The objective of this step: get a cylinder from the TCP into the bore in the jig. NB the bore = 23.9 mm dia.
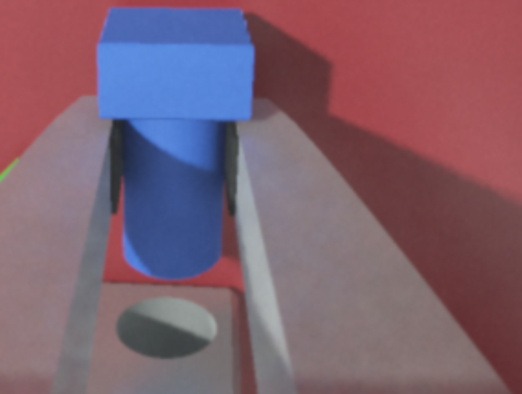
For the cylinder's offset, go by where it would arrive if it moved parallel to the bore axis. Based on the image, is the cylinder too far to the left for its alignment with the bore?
No
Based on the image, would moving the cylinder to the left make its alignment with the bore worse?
No
